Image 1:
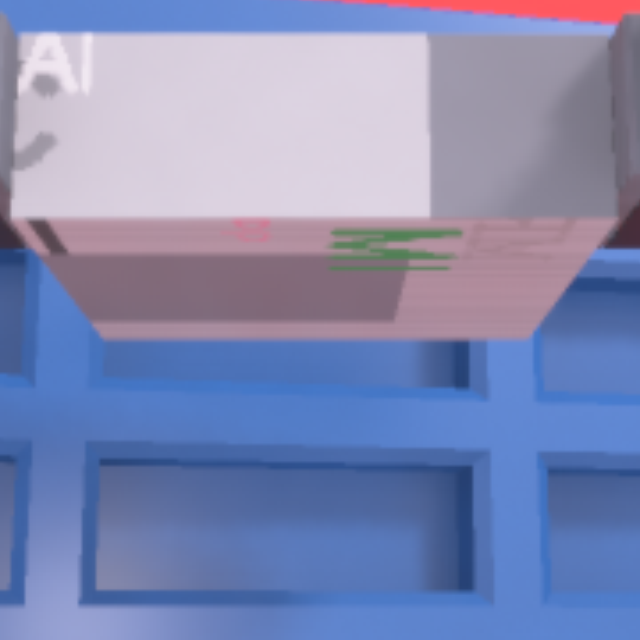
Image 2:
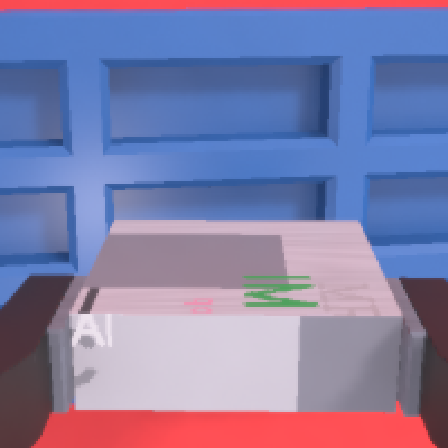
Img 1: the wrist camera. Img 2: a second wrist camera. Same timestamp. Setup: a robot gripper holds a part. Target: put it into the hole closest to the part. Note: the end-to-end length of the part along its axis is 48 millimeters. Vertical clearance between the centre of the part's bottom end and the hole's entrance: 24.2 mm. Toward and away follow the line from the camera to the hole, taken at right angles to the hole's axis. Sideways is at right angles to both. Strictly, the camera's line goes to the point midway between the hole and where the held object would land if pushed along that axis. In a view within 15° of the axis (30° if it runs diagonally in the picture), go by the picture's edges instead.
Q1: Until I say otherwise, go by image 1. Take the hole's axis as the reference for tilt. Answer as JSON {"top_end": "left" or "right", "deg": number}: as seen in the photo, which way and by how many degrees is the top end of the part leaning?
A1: {"top_end": "left", "deg": 10.2}
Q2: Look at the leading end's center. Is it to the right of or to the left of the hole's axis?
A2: left
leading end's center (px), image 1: (315, 272)
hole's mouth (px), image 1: (293, 319)
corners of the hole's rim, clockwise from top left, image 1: (108, 250), (470, 267), (474, 386), (103, 374)
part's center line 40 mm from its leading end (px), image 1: (314, 156)
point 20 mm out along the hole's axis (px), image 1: (319, 282)
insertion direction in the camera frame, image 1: [-0.18, 0.22, 0.96]
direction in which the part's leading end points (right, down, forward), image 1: [0.00, 0.22, 0.98]
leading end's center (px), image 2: (236, 257)
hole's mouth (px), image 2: (223, 223)
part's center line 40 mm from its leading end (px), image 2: (235, 341)
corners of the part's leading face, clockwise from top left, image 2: (114, 219), (358, 220), (354, 294), (117, 292)
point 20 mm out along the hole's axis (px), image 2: (238, 250)
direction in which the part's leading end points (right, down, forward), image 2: [0.02, -0.30, 0.95]
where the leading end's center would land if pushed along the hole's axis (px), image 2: (218, 223)
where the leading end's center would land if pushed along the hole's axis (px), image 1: (284, 318)
